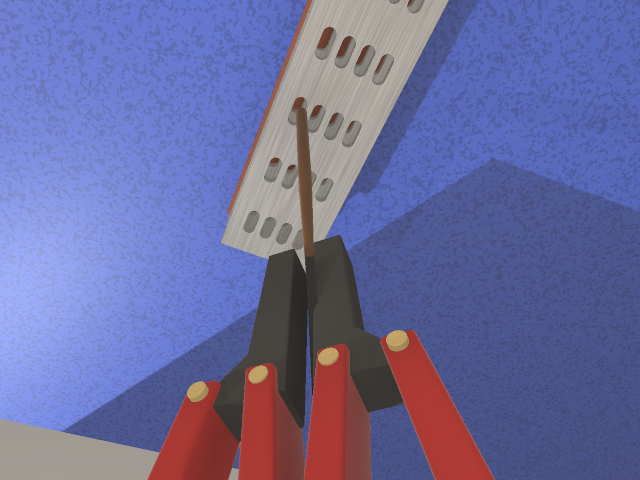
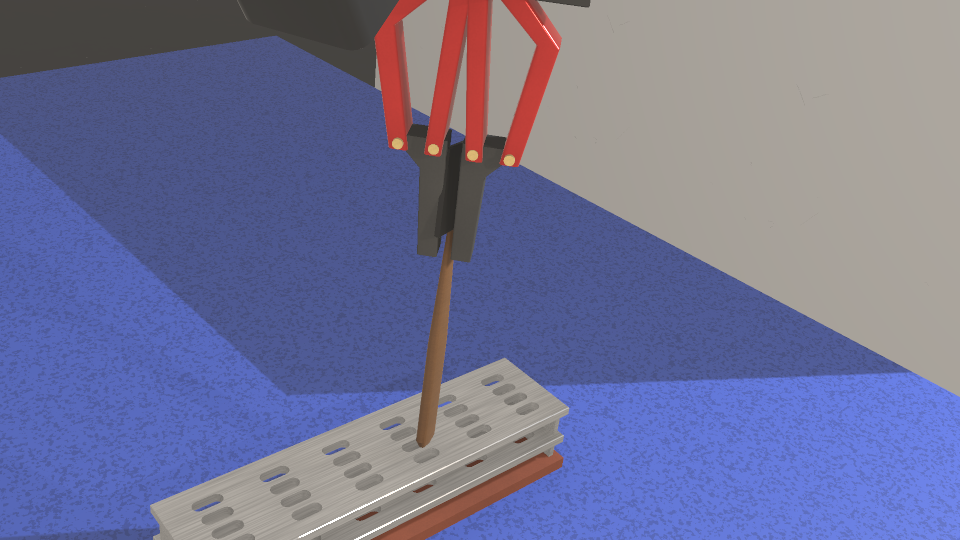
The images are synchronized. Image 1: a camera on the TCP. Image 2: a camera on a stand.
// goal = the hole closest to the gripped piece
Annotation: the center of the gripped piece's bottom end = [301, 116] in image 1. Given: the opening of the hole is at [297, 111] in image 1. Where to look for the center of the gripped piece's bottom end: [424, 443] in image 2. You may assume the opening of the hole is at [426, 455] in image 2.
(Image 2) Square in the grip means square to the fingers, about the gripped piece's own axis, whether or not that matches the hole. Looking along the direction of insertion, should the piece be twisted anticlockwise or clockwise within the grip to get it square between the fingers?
anticlockwise
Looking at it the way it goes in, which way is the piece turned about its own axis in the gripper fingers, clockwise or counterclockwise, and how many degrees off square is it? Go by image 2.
18° clockwise
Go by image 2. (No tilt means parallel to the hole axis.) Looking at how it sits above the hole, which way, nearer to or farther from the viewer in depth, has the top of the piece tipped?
Away from the viewer
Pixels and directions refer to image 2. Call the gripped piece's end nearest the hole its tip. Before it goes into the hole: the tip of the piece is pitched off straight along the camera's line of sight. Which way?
Toward the lens
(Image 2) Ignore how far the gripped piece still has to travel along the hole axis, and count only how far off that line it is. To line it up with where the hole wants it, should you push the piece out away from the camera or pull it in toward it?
Pull in
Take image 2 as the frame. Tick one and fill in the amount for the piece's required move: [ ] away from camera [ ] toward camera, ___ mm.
Toward camera, 1 mm
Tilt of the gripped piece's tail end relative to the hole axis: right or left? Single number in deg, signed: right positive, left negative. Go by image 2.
1
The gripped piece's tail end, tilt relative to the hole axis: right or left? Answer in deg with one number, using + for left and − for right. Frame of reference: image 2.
-1
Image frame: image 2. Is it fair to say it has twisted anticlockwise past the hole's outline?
Yes
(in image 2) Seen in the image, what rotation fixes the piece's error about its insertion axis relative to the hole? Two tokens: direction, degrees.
clockwise 25
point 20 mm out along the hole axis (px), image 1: [296, 125]
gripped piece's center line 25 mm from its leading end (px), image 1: [303, 144]
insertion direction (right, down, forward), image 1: [0.00, -0.54, 0.84]
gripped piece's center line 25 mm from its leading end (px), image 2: [430, 398]
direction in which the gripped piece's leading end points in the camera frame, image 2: [-0.13, 0.92, 0.36]
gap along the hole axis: 6 mm
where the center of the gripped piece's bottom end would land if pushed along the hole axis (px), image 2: [423, 453]
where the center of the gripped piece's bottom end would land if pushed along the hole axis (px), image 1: [301, 112]
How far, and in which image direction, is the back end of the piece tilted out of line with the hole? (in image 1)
4° to the right
